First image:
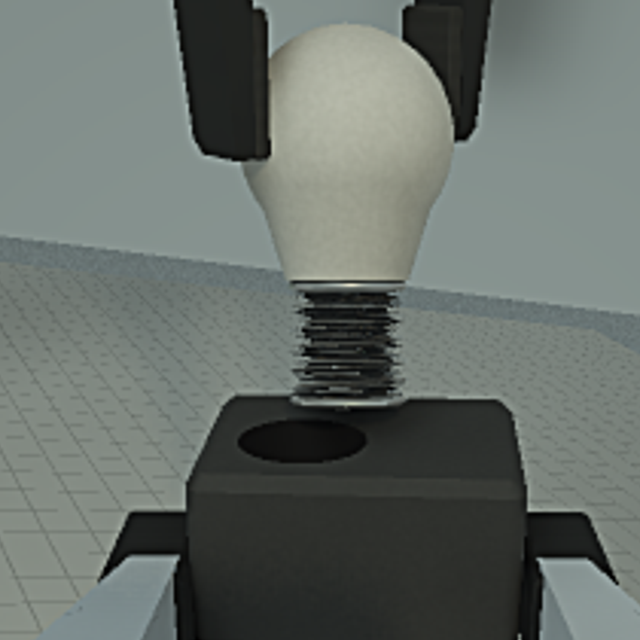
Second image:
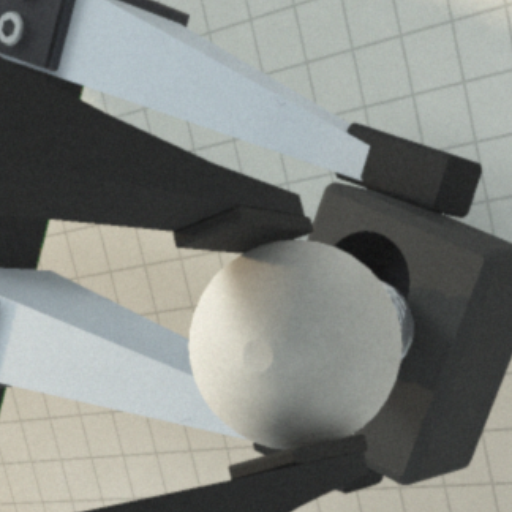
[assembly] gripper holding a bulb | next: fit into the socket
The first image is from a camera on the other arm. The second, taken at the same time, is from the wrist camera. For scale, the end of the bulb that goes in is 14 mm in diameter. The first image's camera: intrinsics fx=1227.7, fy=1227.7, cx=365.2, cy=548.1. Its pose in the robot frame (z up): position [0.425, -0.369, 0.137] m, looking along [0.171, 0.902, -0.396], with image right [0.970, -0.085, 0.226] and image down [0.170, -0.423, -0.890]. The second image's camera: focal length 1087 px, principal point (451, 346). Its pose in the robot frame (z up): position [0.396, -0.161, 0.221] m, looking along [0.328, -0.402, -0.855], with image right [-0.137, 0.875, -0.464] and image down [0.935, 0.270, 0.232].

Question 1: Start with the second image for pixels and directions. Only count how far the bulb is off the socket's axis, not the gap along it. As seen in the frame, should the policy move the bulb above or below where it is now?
Above
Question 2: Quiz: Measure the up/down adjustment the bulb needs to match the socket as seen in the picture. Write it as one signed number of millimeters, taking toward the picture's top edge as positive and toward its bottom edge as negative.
+6.2 mm
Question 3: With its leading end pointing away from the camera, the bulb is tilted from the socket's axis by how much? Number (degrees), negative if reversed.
13
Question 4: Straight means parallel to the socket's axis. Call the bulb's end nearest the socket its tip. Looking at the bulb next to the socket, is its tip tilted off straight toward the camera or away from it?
Its tip is tilted off away from the camera.
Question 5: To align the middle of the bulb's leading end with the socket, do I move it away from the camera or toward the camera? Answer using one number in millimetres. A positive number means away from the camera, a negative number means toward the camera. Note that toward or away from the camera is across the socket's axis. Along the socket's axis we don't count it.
2.5
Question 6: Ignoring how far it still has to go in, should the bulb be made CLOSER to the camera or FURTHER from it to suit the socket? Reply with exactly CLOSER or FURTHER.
FURTHER
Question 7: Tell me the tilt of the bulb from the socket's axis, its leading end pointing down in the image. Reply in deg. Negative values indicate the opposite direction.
-4
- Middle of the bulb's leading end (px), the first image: (348, 404)
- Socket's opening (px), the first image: (302, 440)
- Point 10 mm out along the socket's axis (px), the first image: (301, 354)
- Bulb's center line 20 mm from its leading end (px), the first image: (346, 226)
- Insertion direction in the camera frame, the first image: [-0.01, 0.91, 0.42]
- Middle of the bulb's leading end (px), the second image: (368, 326)
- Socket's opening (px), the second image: (364, 282)
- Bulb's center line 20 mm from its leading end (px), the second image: (322, 338)
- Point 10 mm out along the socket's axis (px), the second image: (327, 280)
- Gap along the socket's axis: 2.9 mm
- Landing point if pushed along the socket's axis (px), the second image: (378, 326)
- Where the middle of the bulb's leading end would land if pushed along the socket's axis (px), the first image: (348, 427)
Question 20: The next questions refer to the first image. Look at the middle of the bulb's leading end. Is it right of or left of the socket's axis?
Right
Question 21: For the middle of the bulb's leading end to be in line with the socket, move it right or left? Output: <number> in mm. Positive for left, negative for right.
5.3
